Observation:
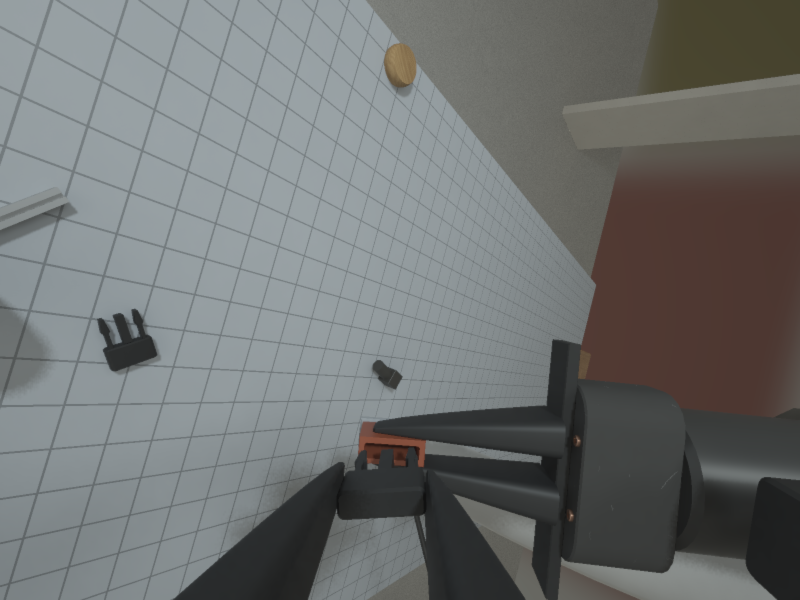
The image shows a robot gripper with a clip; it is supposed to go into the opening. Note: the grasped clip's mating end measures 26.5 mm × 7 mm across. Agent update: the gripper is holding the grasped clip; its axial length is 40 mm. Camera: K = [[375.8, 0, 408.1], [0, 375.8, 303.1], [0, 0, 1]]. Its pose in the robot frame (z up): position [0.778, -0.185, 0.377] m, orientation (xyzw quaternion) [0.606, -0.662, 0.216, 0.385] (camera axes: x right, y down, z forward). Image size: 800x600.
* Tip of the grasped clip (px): (387, 456)
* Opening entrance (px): (391, 452)
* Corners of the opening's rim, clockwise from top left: (364, 442), (420, 446), (418, 461), (363, 457)
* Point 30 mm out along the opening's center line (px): (392, 481)
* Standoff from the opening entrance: 14.6 mm
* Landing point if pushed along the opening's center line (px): (388, 444)
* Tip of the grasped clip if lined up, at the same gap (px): (391, 465)
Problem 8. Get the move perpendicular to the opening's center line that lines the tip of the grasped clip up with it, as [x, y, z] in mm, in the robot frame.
[-3.6, -0.5, 2.0]
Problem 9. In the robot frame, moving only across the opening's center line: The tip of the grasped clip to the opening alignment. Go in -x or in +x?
-x
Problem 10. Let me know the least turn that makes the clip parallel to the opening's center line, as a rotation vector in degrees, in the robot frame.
[3, -1, 0]
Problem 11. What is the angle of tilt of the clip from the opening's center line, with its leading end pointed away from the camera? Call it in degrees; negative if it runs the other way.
0
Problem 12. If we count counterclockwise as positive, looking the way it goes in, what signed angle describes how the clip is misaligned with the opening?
8°
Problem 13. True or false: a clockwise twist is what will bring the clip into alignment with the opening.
True
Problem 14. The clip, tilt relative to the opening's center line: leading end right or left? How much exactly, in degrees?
Right, 3°
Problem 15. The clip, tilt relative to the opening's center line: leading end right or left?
Right
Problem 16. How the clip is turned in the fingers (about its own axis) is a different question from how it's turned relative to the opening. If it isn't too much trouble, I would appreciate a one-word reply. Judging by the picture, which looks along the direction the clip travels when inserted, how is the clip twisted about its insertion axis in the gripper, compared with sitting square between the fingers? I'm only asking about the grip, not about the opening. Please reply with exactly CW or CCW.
CCW
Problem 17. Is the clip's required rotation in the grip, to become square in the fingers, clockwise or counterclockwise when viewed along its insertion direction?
Clockwise
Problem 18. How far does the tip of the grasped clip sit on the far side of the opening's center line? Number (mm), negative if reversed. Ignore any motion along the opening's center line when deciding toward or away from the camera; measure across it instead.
-3.8
